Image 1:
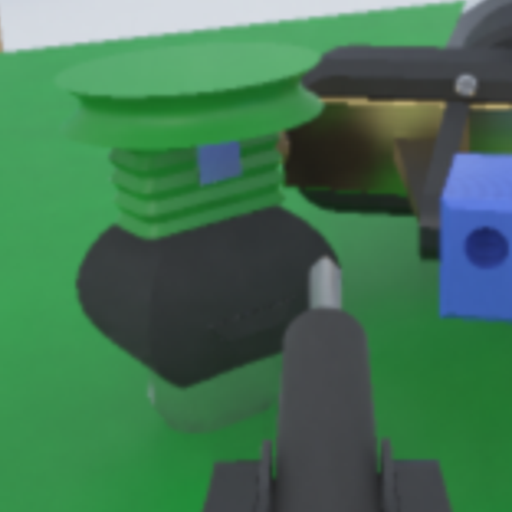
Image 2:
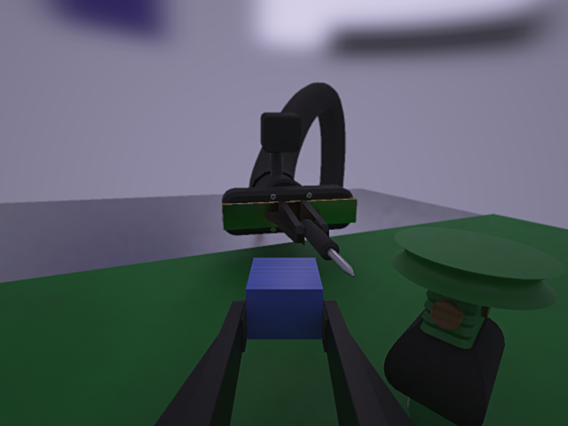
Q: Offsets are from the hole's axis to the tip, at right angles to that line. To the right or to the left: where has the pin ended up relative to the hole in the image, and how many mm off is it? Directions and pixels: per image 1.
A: To the left, 24.9 mm

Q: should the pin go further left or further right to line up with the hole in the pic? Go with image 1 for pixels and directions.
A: further right

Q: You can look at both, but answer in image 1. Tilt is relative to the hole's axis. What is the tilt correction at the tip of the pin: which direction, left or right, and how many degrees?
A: Right, 11°

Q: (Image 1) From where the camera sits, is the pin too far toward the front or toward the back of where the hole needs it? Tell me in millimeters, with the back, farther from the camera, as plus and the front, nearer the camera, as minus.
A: +11.6 mm

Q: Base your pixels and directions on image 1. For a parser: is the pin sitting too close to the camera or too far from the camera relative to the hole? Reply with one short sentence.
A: It is too far from the camera.
